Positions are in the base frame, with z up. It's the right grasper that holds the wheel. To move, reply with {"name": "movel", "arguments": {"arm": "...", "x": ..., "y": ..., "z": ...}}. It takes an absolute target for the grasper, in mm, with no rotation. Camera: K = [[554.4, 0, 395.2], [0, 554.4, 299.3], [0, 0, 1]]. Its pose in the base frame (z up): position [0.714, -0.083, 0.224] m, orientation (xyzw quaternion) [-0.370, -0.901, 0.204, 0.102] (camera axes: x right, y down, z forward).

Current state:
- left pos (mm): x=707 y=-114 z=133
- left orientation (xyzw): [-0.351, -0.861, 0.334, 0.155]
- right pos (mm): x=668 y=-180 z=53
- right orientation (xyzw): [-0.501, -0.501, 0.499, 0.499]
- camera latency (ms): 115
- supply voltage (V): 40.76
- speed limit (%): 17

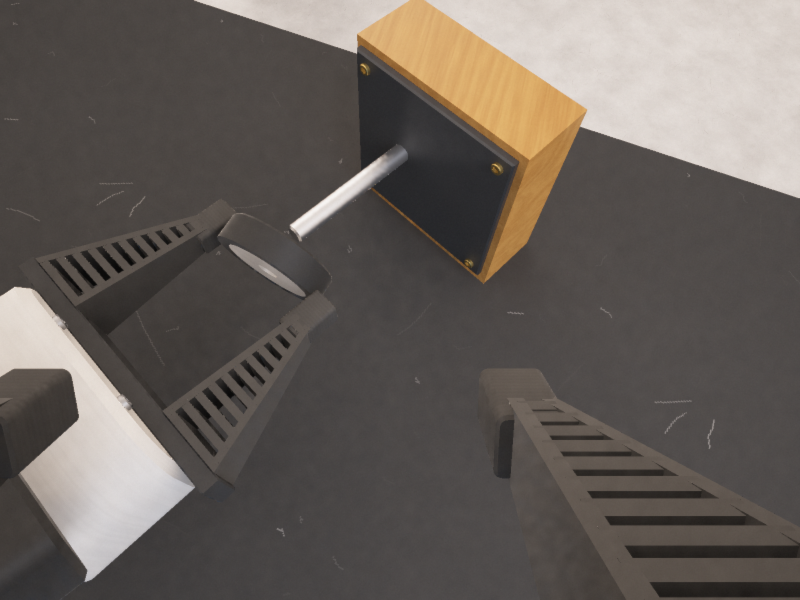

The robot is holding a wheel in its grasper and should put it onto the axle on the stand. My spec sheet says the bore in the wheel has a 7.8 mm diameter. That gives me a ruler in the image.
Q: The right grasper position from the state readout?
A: x=668 y=-180 z=53
